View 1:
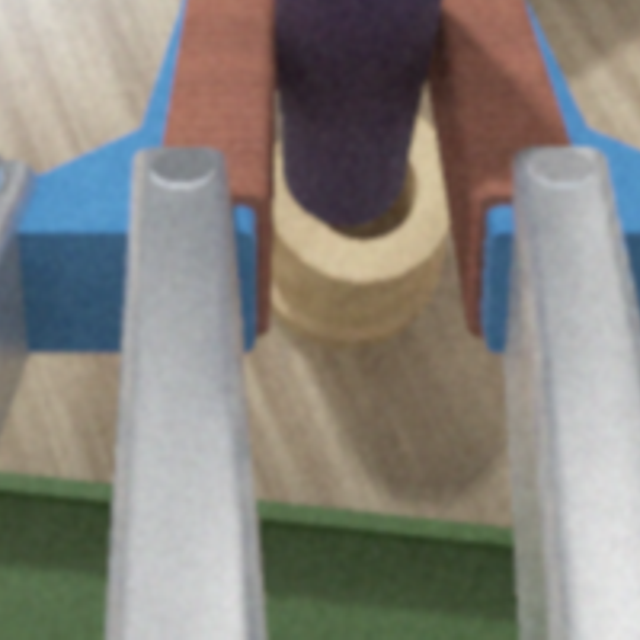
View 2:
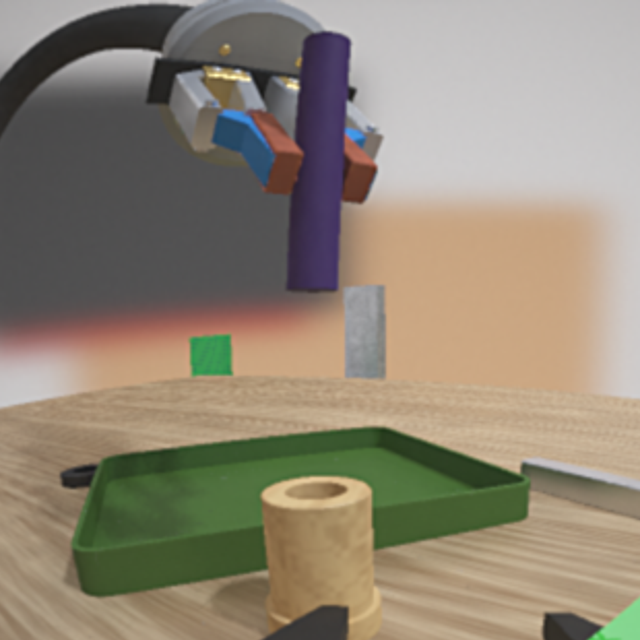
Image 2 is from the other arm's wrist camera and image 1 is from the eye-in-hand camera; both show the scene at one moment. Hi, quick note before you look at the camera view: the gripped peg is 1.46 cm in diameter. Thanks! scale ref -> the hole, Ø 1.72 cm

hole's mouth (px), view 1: (362, 185)
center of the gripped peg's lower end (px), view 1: (344, 164)
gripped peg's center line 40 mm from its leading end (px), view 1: (355, 27)
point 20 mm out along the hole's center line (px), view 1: (372, 143)
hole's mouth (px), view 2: (316, 490)
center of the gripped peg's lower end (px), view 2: (312, 290)
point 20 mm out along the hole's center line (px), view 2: (312, 416)
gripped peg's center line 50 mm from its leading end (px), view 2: (320, 126)
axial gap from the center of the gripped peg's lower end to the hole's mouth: 53.9 mm
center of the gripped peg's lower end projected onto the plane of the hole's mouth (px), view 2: (317, 476)
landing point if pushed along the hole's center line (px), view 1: (321, 275)
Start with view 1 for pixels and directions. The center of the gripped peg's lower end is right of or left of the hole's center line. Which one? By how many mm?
left, 3.0 mm
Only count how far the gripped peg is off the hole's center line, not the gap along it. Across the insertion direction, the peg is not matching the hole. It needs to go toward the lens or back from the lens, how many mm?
Back from the lens, 14.9 mm.
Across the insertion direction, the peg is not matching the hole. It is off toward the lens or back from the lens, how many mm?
Toward the lens, 14.9 mm.
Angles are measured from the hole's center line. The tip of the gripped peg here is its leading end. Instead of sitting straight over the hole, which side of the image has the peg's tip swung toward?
Right
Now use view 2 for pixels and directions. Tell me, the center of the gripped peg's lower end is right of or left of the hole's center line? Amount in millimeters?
right, 0.6 mm
